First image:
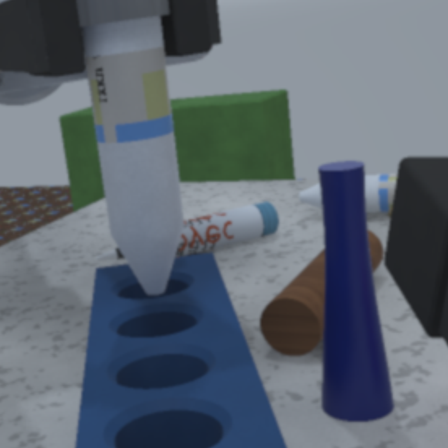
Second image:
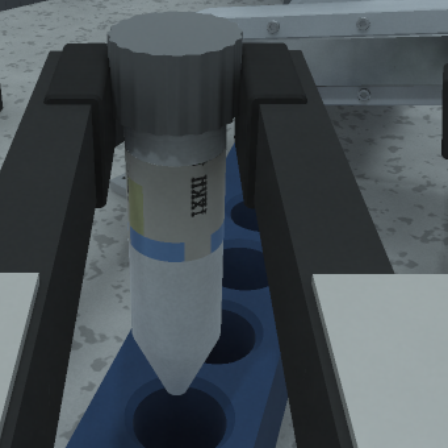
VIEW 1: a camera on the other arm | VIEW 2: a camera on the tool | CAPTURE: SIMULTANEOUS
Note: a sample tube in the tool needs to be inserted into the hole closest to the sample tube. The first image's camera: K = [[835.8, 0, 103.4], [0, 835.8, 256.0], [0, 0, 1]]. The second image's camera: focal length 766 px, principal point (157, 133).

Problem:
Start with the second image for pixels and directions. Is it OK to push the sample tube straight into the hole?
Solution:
Yes. It's lined up and straight, so slide it straight in.
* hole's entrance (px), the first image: (156, 319)
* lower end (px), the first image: (155, 291)
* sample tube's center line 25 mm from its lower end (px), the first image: (143, 197)
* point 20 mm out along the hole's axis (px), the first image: (146, 246)
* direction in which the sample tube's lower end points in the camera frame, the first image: [0.14, 0.95, 0.27]
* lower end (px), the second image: (176, 387)
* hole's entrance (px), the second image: (179, 415)
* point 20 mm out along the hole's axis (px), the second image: (179, 346)
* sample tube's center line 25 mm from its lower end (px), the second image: (176, 297)
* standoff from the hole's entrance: 7.7 mm
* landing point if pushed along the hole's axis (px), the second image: (176, 412)
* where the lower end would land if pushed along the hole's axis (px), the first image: (159, 319)
